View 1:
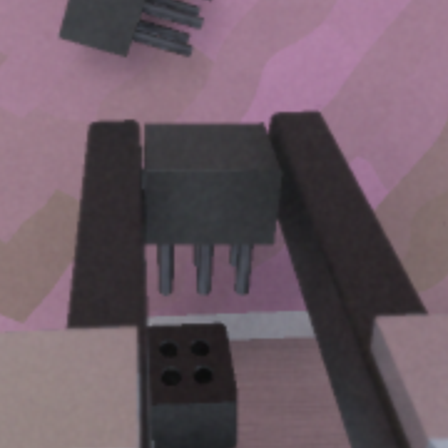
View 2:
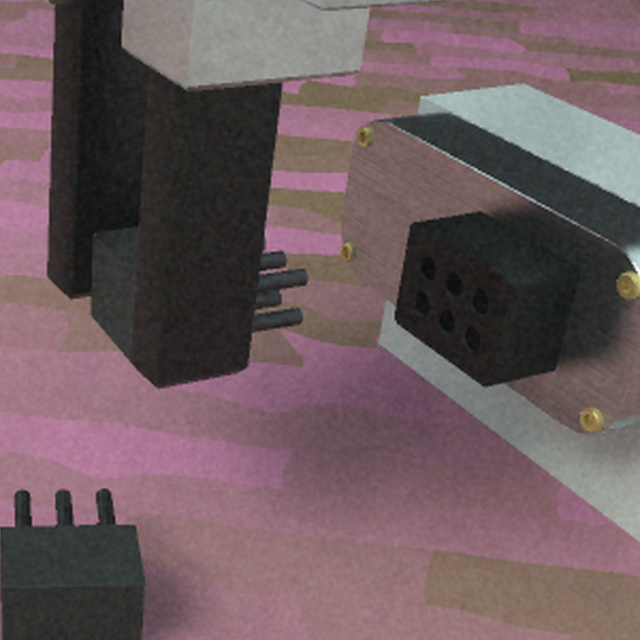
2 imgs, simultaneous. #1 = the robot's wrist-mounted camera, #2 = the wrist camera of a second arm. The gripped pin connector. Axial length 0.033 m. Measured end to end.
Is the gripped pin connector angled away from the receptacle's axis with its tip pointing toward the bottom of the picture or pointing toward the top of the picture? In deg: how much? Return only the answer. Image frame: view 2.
down, 1°

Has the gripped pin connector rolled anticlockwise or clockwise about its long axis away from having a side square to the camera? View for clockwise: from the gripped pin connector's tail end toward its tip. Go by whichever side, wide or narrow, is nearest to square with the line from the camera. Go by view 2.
clockwise

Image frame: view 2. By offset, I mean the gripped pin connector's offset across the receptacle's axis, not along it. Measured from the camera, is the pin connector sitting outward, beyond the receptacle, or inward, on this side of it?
Outward

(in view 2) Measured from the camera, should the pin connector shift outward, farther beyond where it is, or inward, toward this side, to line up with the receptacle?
Inward

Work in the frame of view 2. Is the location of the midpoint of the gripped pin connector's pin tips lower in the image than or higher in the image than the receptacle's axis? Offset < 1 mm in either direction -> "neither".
higher

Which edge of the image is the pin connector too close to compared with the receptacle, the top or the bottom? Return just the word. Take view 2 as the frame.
top
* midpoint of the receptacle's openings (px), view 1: (170, 361)
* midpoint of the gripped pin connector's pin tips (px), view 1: (201, 275)
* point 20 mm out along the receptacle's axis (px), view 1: (167, 302)
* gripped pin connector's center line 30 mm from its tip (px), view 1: (208, 159)
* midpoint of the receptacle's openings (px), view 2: (448, 303)
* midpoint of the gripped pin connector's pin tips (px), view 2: (280, 278)
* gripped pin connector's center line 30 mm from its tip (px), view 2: (134, 301)
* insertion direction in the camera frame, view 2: [0.90, -0.20, 0.38]
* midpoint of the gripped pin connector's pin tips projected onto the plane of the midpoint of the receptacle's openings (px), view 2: (432, 251)
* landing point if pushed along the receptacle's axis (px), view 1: (203, 389)

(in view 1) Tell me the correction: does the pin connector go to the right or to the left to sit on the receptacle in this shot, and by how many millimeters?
To the left, 7.9 millimeters
